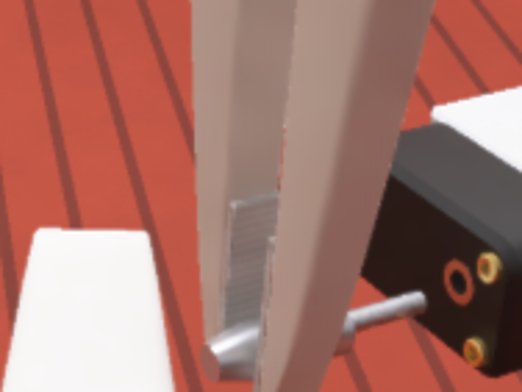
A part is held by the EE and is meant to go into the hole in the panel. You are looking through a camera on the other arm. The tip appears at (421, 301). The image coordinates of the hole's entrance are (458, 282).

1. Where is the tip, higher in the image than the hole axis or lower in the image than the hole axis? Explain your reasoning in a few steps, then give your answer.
Tip at (421, 301), hole at (458, 282)
Gap along the axis ≈ 7.2 mm
Pushed straight in, it lands at (454, 292)
Its miss has a component of 8.2 px toward the bottom of the picture
Scale that way ≈ 5.61 px/mm
Offset = 8.2 / 5.61 = 1.5 mm
Answer: Lower

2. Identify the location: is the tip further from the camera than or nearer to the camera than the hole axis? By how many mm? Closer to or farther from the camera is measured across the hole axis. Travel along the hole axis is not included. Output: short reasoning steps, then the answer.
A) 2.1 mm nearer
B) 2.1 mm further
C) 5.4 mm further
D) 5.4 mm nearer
Tip at (421, 301), hole at (458, 282)
Gap along the axis ≈ 7.2 mm
Pushed straight in, it lands at (454, 292)
Its miss has a component of 6.9 px further from the camera
Scale that way ≈ 3.3 px/mm
Offset = 6.9 / 3.3 = 2.1 mm
Answer: B

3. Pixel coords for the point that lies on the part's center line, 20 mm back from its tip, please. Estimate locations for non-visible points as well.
(328, 328)

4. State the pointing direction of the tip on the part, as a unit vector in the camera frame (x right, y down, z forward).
[0.88, -0.23, 0.41]

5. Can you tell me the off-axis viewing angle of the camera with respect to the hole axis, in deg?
55

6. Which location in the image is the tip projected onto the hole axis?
(425, 291)
